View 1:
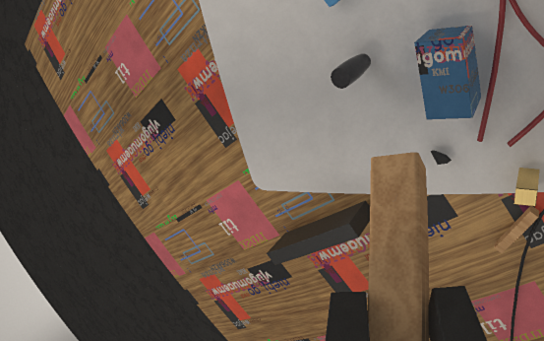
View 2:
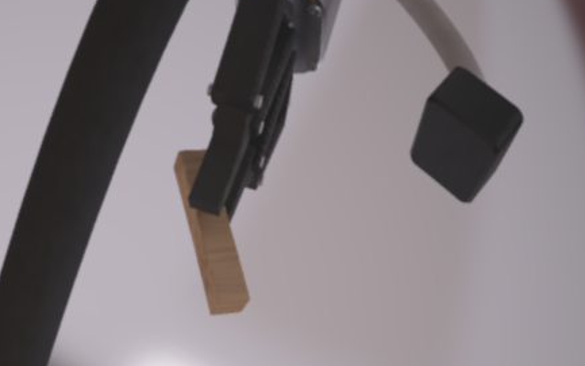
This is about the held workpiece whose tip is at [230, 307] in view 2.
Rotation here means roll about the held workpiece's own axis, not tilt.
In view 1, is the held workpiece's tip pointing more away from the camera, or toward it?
away

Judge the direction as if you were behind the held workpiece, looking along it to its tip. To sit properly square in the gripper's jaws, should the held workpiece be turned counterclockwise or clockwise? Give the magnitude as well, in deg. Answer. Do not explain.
clockwise, 20°
